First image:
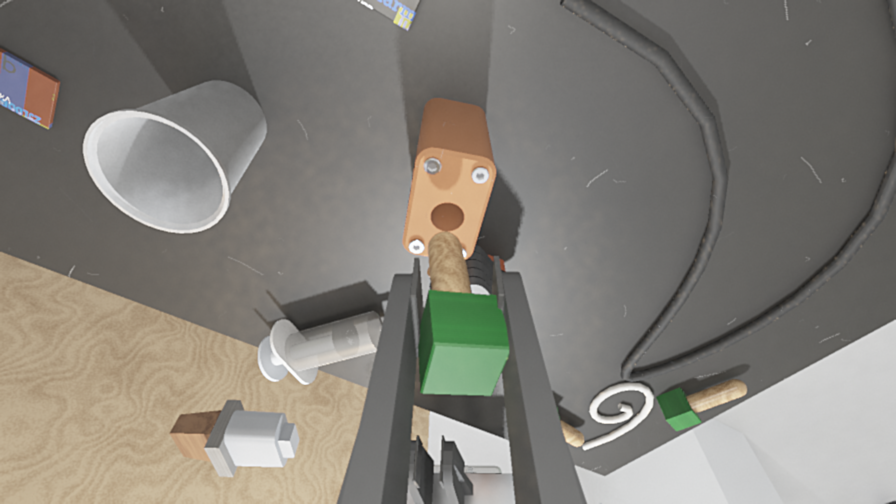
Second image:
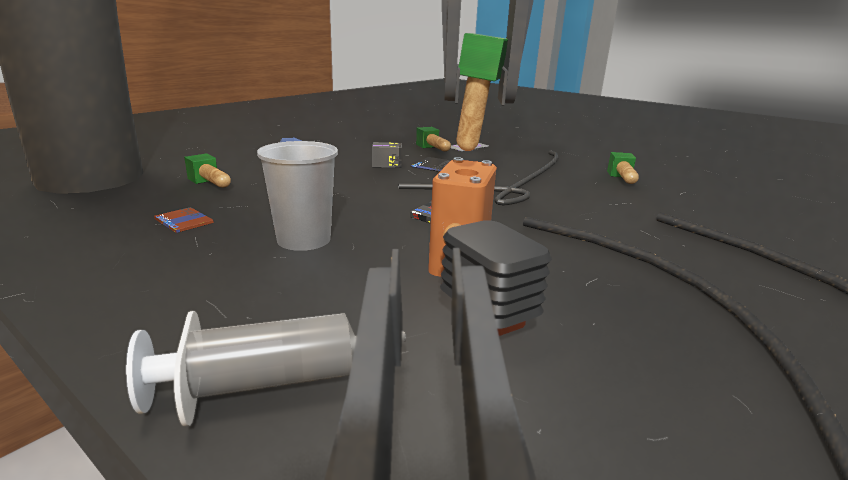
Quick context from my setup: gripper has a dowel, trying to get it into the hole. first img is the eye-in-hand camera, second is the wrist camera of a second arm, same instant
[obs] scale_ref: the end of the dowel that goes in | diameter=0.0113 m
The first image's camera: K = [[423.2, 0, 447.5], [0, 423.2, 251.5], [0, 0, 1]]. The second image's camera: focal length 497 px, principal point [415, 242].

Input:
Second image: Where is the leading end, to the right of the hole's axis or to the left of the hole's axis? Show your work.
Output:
Leading end at [465, 150], hole at [466, 172]
Gap along the axis ≈ 11.7 mm
Pushed straight in, it lands at [464, 172]
Its miss has a component of 2.7 px left
Scale that way ≈ 1.95 px/mm
Offset = 2.7 / 1.95 = 1.4 mm
Answer: Left
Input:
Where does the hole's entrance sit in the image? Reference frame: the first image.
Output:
[447, 217]
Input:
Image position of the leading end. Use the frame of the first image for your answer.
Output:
[443, 239]
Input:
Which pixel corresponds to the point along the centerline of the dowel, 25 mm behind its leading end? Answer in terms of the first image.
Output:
[451, 289]
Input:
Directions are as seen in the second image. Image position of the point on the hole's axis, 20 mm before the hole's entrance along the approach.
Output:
[469, 133]
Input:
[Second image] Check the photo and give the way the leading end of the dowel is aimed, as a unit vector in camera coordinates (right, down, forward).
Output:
[-0.14, 0.90, 0.42]
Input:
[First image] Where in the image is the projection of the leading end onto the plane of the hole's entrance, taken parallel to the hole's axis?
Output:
[443, 220]
